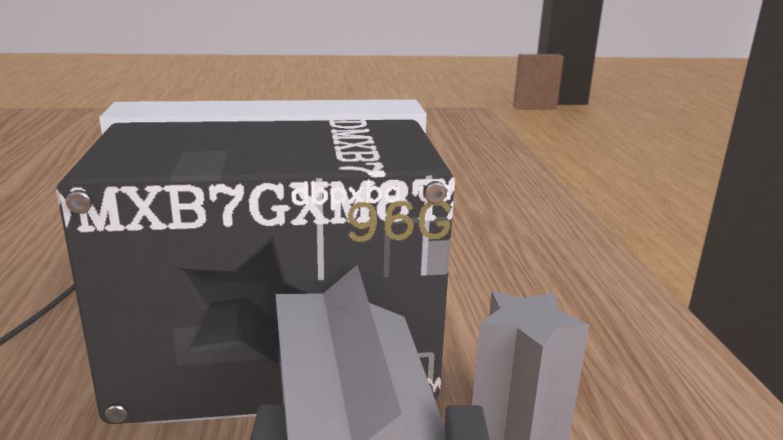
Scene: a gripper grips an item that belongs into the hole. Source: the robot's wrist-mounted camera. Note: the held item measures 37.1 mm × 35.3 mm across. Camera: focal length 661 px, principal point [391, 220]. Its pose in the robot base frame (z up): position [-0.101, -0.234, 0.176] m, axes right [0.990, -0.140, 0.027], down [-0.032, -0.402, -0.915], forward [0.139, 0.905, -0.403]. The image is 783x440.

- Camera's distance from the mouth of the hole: 18.7 cm
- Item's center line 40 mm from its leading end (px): [357, 429]
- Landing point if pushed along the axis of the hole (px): [334, 317]
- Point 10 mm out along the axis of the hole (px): [248, 328]
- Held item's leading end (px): [335, 323]

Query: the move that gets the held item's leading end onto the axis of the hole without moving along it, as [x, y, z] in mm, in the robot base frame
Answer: [-23.0, 0.0, 4.4]

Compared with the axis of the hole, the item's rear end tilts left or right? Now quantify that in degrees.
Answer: Right, 3.6°

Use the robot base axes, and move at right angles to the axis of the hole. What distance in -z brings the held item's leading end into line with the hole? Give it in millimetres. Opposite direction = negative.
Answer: -4.4
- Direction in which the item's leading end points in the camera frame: [-0.20, -0.46, 0.87]

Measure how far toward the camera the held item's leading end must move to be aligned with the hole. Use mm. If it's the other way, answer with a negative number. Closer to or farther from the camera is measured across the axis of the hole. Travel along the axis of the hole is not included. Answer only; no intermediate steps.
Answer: 3.8
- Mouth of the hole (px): [250, 308]
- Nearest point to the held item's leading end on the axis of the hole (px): [250, 314]

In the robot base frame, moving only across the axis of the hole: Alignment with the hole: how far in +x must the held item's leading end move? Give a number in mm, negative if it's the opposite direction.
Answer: -23.0
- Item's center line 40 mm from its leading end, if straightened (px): [346, 421]

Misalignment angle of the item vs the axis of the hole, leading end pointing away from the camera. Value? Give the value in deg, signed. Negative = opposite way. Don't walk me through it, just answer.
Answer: -3.7

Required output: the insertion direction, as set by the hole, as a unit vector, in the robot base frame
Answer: [0.00, 1.00, 0.00]
